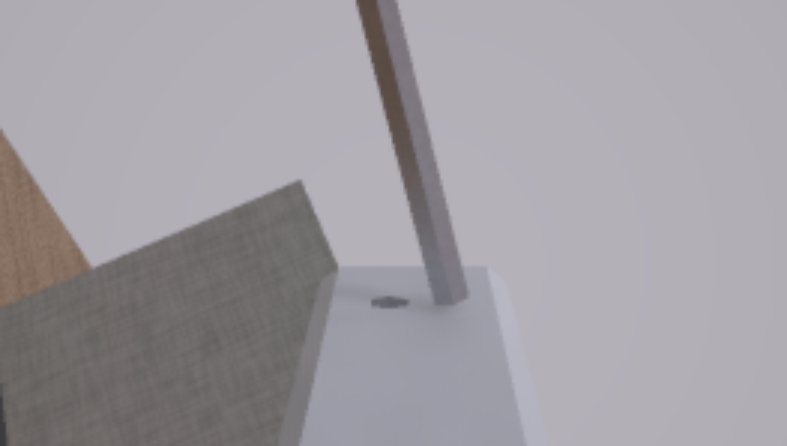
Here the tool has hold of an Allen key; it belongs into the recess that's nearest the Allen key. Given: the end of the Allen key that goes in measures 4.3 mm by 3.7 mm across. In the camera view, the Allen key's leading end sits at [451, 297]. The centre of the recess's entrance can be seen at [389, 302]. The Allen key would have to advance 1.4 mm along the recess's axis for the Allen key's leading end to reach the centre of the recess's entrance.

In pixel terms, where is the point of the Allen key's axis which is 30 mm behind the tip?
[383, 29]

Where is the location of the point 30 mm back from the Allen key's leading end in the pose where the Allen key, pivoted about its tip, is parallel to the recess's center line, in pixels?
[453, 11]

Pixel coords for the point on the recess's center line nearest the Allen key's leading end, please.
[389, 290]

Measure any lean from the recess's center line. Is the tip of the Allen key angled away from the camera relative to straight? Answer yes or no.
yes

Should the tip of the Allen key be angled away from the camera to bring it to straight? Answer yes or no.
no

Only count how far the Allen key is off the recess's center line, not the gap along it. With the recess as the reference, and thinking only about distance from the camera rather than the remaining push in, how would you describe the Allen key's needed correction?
Further from the camera

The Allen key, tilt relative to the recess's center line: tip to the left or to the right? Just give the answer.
Right

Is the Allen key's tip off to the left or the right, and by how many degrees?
The right, 13.3°

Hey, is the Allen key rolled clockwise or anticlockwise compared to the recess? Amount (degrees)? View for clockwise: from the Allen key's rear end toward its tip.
Can't tell exactly from this view: somewhere between 21.0° clockwise and 14.0° anticlockwise. I'd look again from closer, or from another side.
